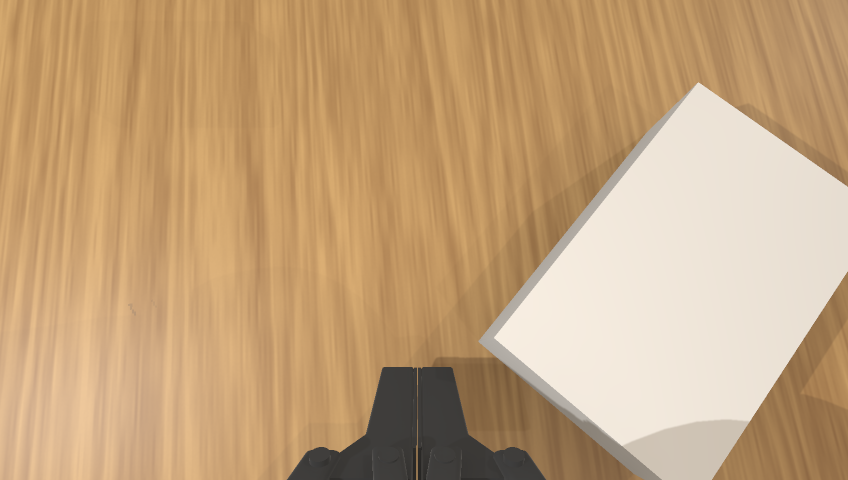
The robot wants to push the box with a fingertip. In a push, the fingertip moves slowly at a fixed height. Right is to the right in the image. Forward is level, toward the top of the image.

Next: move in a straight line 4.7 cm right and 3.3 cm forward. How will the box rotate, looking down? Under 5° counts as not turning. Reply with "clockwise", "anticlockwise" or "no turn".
clockwise
